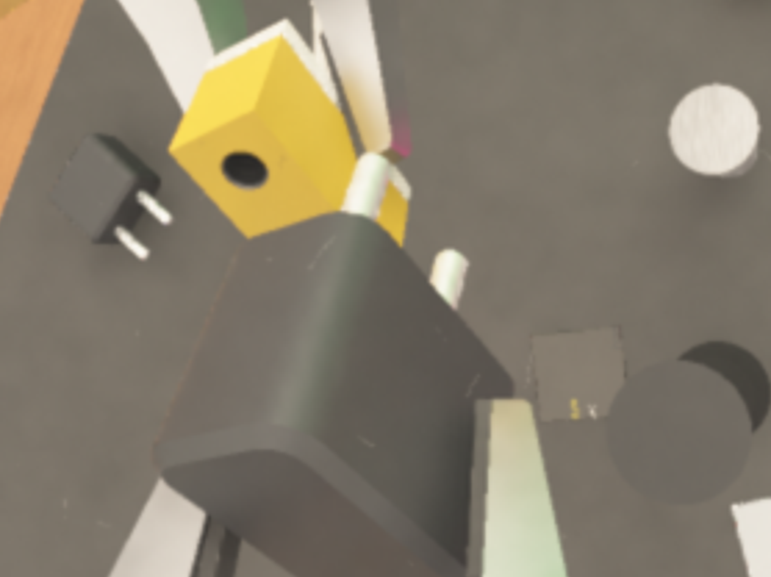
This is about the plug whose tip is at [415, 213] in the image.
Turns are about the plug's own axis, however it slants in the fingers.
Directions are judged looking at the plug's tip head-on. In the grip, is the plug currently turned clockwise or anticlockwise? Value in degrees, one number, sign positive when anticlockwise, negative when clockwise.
-26
